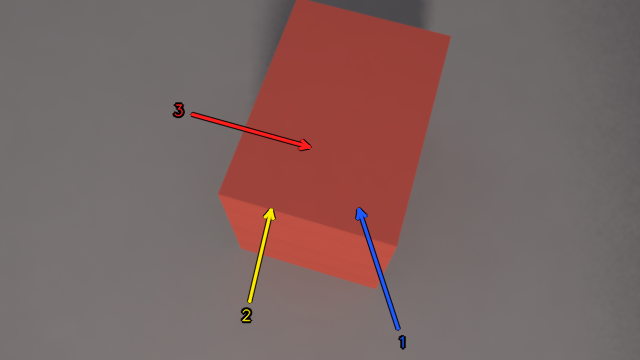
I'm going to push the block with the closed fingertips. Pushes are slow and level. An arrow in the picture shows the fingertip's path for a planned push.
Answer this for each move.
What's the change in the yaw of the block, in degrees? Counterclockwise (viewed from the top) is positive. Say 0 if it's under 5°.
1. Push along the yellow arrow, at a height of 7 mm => -14
